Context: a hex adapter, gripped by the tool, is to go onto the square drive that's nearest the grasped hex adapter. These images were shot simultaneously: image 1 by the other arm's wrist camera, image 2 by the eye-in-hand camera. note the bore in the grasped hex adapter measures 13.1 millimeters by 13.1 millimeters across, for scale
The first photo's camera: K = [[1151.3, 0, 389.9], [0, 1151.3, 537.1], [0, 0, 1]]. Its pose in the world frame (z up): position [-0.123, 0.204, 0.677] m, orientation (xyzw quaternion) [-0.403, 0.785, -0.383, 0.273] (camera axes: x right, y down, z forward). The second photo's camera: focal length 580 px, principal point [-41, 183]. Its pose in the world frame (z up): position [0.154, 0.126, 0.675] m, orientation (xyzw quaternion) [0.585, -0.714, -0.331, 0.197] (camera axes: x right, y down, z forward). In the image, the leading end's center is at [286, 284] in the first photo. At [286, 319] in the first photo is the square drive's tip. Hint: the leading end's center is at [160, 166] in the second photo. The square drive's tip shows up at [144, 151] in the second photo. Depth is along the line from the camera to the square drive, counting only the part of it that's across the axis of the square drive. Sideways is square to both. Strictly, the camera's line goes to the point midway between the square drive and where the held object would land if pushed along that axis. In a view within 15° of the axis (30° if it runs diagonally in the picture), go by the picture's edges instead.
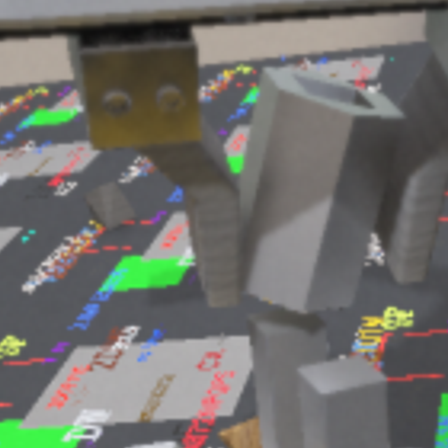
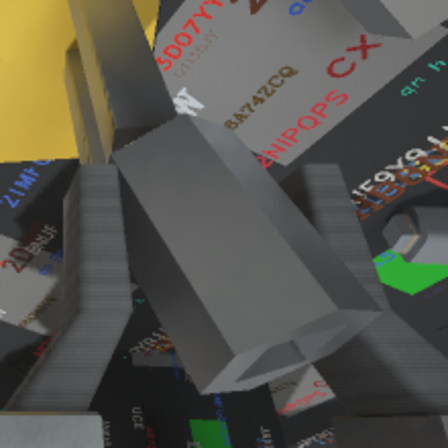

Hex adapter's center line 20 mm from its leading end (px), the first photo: [310, 186]
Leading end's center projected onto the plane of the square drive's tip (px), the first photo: [289, 315]
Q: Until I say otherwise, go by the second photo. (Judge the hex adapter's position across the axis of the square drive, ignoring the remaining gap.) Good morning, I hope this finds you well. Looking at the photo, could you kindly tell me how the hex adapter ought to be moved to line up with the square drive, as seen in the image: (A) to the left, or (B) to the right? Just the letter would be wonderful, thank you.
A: A
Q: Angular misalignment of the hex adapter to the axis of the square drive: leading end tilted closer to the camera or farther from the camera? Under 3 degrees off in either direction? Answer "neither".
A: Closer
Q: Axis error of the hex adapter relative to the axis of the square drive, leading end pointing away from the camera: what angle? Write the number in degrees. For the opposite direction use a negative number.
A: -12.9
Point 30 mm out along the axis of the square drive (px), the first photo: [271, 166]
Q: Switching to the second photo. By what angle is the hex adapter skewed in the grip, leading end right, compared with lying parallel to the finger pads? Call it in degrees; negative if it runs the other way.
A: -16.3
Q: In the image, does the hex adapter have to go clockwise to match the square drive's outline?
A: No.
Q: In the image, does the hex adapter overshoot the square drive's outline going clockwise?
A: Yes.
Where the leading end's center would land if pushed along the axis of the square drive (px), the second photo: [152, 143]
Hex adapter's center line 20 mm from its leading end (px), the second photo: [221, 255]
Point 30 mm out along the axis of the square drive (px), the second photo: [184, 277]
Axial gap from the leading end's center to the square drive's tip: 6.5 mm
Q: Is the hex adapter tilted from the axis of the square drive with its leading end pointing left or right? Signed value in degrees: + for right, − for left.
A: -13.2
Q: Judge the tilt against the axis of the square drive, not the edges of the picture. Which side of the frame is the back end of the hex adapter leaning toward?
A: Right
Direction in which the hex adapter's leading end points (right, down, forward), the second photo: [-0.28, -0.74, 0.61]
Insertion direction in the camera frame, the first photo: [0.04, 0.85, 0.53]
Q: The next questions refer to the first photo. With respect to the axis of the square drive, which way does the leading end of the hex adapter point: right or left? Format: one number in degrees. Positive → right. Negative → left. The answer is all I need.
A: -18.2
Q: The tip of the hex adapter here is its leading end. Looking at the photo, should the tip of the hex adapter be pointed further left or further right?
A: It should be pointed further right.
